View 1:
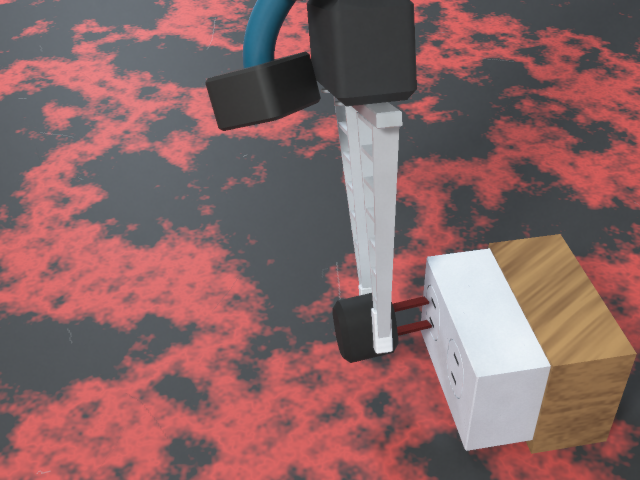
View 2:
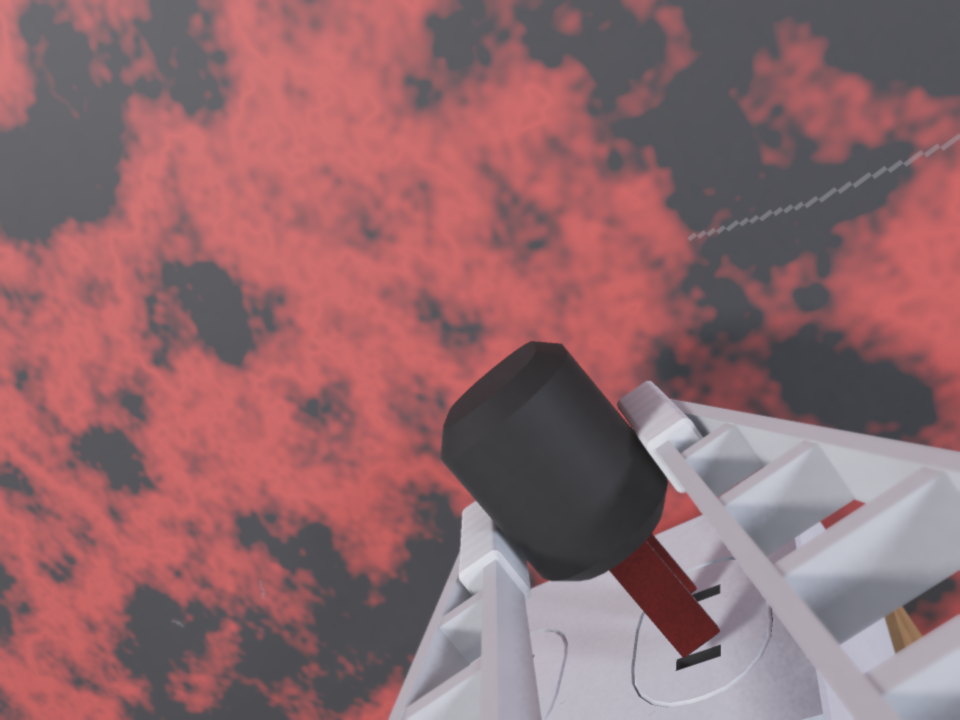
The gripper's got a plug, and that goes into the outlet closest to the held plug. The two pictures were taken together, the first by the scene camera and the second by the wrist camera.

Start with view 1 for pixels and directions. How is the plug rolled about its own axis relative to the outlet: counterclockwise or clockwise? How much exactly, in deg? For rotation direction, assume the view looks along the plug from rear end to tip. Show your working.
Across its tip, its midline runs from (427, 298) to (430, 324)
Matched to the outlet, that would run from (429, 301) to (428, 322)
So it's rolled about 20° counterclockwise
=> counterclockwise, 20°

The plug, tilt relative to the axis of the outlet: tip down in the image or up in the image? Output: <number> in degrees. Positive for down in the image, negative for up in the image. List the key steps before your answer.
Tip at (428, 311)
30 mm back along its center line: (368, 325)
If it were straight, that would be at (367, 320)
The difference has a component of 5.7 px down in the image
At about 2.12 px/mm, that's 5.7 / 2.12 = 2.7 mm
Its rear end leans asin(2.7 / 30) = 5° that way, so its tip points up in the image
=> -5

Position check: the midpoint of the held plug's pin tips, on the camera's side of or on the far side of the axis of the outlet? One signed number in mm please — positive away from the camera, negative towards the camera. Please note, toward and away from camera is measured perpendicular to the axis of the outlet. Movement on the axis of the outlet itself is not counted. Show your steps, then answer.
View 1: tip at (428, 311), outlet at (432, 312)
View 2: tip at (690, 620), outlet at (699, 625)
Let g be the gap along the axis, d the offset away from view 1's camera, and s the offset downward in view 1
s ≈ -0.8 mm
In view 1 it looks 1.8 mm out along the axis: 0.97 g + 0.24 d = 1.8
In view 2 it looks -0.5 mm across the axis (right is positive): 0.94 d - 0.35 s = -0.5
Solving: g = 2.1 mm, d = -0.8 mm
=> -0.8

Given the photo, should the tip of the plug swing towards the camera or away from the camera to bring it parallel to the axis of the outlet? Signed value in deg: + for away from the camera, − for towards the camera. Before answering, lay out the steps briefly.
If it were straight, the plug would be seen about 76° from end-on
It's seen about 75° from end-on
Its rear end leans 76 - 75 = 1° towards the camera, so its tip points away from the camera
=> -1
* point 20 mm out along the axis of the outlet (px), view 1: (392, 318)
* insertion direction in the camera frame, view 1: [0.98, -0.12, 0.13]
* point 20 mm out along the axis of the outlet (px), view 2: (621, 522)
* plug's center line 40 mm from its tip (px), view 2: (513, 410)
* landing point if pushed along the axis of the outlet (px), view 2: (698, 631)
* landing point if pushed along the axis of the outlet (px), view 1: (432, 311)
